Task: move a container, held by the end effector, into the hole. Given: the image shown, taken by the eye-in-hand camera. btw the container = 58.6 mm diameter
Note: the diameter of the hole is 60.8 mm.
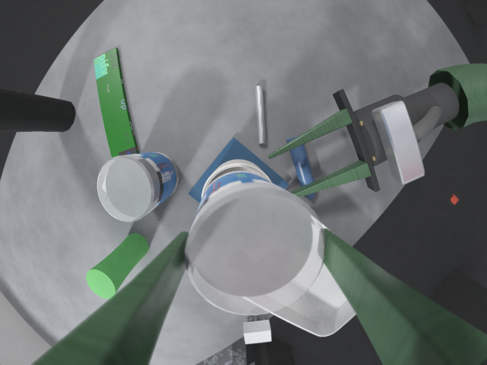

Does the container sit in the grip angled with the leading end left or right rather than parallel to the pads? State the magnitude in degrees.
left, 6°
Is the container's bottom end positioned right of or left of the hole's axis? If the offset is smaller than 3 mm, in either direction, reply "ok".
ok
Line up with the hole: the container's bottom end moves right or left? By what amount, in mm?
left, 0.3 mm
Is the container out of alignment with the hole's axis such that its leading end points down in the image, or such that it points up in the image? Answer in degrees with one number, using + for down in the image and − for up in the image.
2
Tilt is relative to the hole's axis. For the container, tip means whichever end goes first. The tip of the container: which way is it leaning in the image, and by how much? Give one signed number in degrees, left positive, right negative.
5°
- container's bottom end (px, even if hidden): [239, 209]
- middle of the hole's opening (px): [238, 201]
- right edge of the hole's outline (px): [272, 200]
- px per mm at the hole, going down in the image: 1.1
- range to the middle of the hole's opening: 19.8 cm
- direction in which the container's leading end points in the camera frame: [-0.11, -0.13, 0.99]
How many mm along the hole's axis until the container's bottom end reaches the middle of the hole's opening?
Hard to tell when looking along the axis: roughly 29 to 49 mm. A look from the side would settle it.
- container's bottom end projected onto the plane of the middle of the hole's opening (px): [239, 199]
